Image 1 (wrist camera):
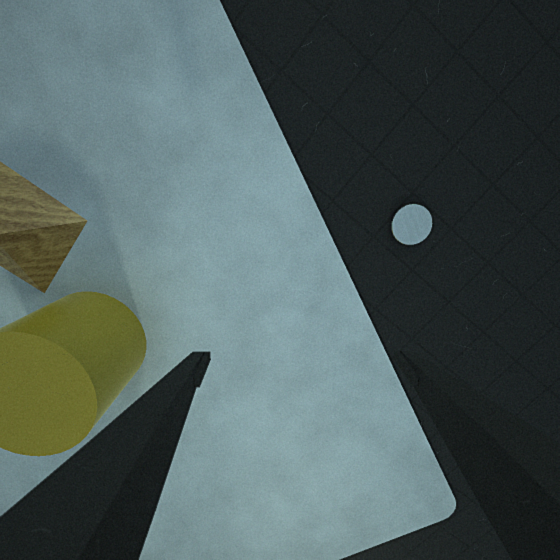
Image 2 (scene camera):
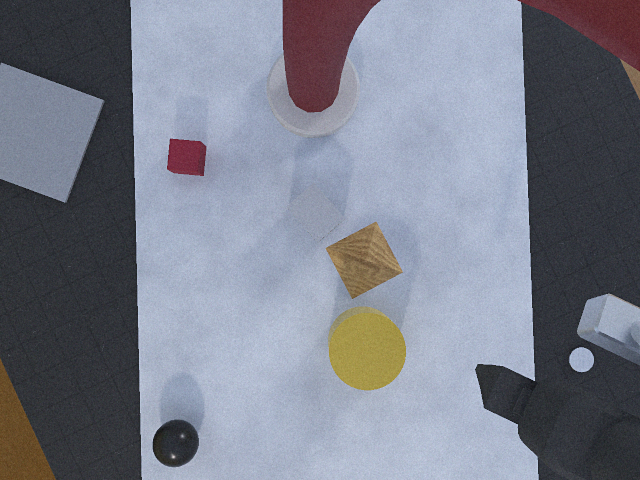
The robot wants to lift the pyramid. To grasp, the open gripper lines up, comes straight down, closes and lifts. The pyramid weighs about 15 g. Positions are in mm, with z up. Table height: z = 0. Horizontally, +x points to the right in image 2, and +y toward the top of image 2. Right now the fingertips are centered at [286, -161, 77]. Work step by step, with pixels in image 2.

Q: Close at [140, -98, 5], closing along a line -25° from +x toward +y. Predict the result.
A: Open fingertips: [311, 289] and [381, 322]
Their height above the table: 5 mm
Way in: a finger hits the cylinder at [389, 329].
Answer: A finger hits the cylinder on the way in.
